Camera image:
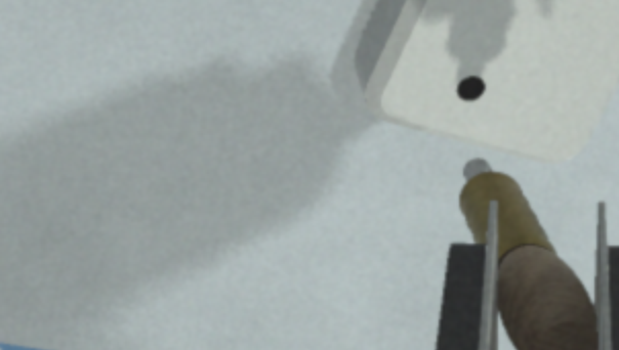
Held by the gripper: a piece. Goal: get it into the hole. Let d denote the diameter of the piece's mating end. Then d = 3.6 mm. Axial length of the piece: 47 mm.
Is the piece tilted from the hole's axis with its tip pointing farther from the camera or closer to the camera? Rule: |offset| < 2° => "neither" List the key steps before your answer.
Tip at (476, 170)
30 mm back along its center line: (527, 272)
If it were straight, that would be at (541, 323)
The difference has a component of 46.8 px closer to the camera
At about 6.8 px/mm, that's 46.8 / 6.8 = 6.9 mm
Its back end leans asin(6.9 / 30) = 13° that way, so its tip points farther from the camera
Final answer: farther
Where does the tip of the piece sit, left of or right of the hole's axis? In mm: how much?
3.6 mm left
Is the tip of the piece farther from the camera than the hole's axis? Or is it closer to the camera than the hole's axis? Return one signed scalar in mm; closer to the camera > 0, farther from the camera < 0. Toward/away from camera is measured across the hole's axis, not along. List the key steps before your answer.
Tip at (476, 170), hole at (471, 88)
Gap along the axis ≈ 13.9 mm
Pushed straight in, it lands at (452, 113)
Its miss has a component of 15.2 px farther from the camera
Scale that way ≈ 6.05 px/mm
Offset = 15.2 / 6.05 = 2.5 mm
Final answer: -2.5
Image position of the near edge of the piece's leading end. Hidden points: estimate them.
(471, 158)
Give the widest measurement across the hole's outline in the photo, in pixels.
30
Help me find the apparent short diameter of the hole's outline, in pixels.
25
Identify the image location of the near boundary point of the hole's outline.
(466, 77)
